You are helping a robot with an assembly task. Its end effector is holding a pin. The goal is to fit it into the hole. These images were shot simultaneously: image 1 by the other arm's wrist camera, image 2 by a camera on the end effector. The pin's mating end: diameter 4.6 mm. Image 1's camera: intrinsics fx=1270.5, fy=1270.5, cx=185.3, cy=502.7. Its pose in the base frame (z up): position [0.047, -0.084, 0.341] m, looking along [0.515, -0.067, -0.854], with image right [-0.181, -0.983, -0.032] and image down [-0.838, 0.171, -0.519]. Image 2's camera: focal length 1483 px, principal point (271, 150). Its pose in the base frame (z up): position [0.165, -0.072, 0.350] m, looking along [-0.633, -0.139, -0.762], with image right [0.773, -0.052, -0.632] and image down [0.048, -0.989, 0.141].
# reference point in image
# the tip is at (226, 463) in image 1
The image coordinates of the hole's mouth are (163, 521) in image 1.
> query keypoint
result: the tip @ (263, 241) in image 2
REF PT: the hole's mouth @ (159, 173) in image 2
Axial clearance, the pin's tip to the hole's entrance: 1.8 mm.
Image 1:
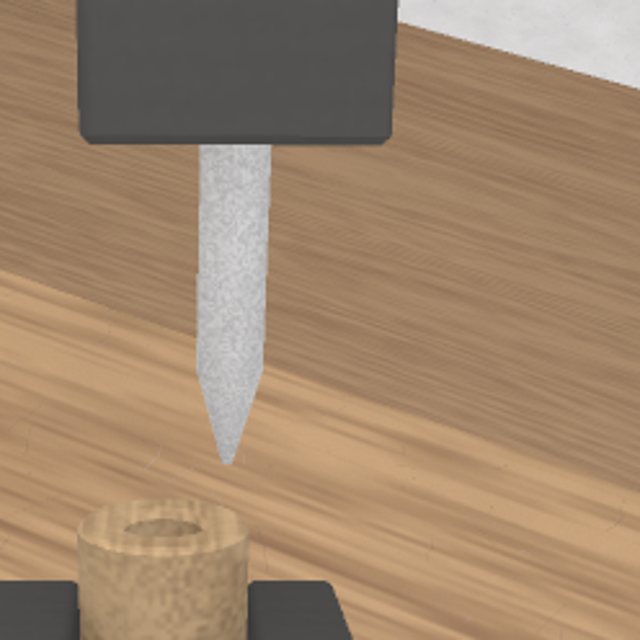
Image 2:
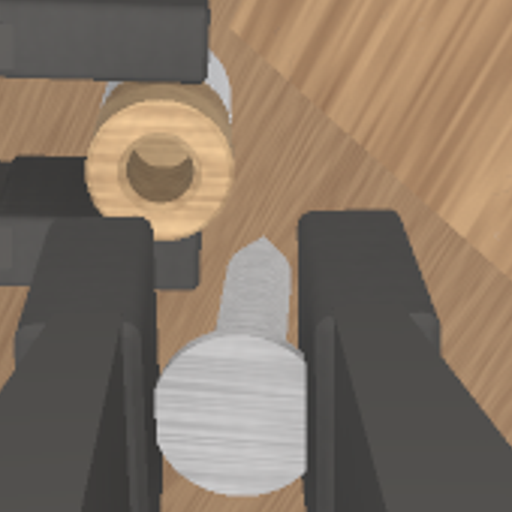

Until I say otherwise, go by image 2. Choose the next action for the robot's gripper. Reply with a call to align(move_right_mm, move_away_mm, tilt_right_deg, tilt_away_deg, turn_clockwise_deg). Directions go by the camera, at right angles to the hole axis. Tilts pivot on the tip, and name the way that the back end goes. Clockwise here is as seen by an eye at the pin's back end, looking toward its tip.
align(-7.8, -4.8, 5, 0, 0)
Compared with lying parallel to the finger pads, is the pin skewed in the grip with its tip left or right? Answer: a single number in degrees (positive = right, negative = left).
5
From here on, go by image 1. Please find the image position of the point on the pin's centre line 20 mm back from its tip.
(235, 172)
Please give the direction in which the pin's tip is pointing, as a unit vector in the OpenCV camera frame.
[-0.02, 0.93, 0.37]
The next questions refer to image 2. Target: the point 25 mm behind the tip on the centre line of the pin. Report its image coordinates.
(243, 388)
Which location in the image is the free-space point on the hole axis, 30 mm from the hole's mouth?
(141, 334)
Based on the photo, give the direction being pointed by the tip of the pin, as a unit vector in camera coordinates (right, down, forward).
[0.04, -0.29, 0.96]
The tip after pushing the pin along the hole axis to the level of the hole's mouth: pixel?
(262, 233)
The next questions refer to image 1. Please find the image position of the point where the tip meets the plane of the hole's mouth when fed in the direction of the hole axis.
(226, 487)
